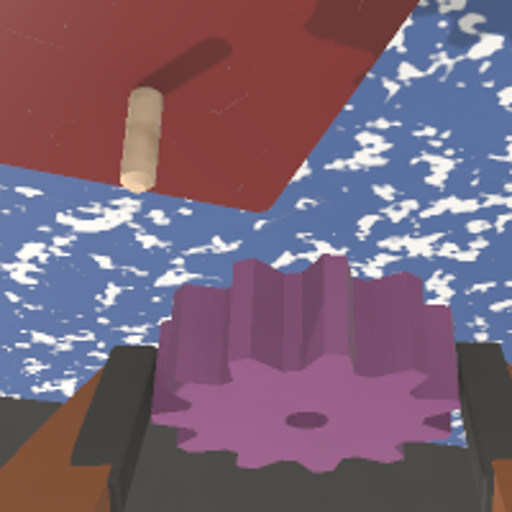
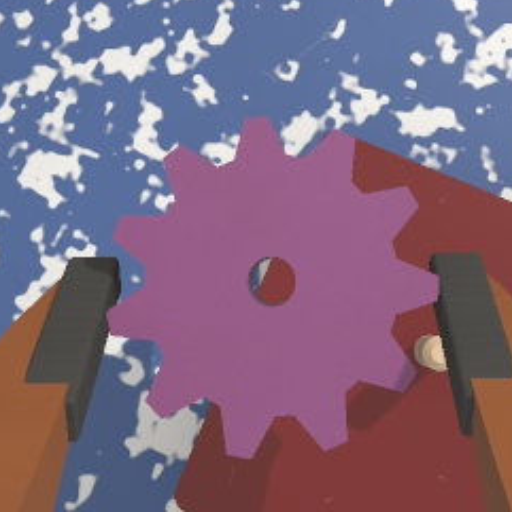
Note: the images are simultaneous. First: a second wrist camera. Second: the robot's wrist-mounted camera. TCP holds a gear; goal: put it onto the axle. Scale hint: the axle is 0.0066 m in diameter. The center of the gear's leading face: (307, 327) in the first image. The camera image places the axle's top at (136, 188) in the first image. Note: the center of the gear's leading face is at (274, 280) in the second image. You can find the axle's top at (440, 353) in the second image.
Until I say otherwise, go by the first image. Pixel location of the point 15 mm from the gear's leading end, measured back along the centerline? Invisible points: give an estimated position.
(307, 405)
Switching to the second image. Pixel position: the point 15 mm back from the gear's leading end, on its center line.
(272, 281)
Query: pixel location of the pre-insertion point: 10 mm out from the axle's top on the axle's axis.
(446, 355)
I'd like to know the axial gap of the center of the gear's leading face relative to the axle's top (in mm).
23 mm
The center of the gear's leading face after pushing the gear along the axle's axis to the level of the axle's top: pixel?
(279, 285)
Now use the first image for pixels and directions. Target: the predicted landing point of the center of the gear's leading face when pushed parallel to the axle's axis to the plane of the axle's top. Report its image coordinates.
(306, 219)
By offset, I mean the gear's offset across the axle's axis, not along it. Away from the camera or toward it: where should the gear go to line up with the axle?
Toward it
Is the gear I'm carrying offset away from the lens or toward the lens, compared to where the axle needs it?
It's offset away from the lens.
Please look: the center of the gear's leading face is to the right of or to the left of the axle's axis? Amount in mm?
right, 33 mm
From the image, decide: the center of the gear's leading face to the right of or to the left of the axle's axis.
right
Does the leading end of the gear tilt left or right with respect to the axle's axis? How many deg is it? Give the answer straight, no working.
right, 1 degree
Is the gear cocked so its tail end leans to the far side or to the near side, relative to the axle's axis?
near side
